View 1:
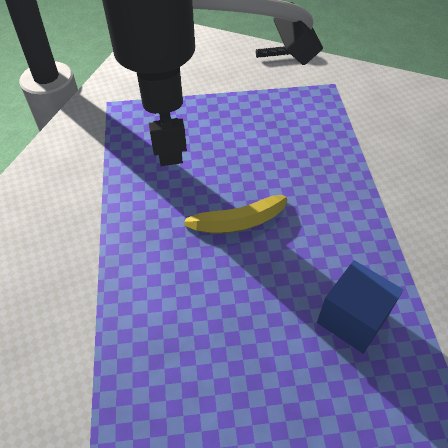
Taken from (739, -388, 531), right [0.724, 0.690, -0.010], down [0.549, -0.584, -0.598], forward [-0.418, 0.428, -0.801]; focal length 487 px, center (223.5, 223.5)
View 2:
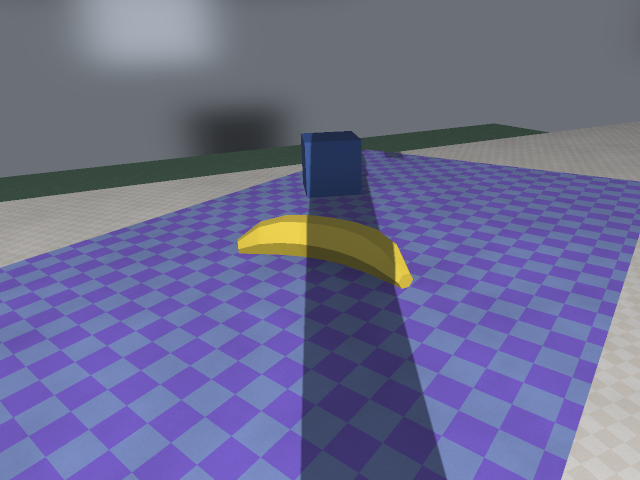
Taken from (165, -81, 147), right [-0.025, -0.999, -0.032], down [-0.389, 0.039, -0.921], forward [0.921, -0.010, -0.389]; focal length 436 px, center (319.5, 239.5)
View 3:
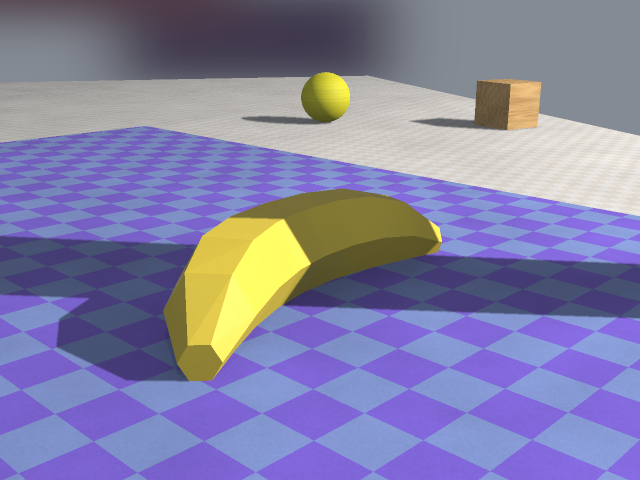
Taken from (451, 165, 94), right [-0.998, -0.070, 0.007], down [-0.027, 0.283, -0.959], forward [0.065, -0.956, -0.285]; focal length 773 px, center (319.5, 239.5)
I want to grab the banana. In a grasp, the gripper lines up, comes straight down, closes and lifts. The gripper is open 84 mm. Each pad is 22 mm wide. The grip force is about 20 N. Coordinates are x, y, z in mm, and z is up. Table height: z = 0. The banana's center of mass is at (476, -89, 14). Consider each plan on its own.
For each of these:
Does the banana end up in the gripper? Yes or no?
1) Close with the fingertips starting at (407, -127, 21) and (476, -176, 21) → No
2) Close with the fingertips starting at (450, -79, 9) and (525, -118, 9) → Yes
